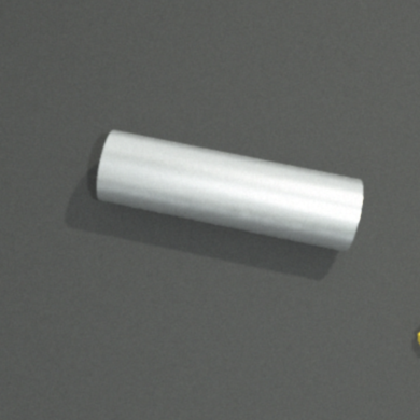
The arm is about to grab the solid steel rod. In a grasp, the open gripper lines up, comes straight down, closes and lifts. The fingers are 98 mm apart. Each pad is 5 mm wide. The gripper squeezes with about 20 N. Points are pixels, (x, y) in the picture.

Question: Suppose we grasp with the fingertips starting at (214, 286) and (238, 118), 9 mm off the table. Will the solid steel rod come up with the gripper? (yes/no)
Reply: yes
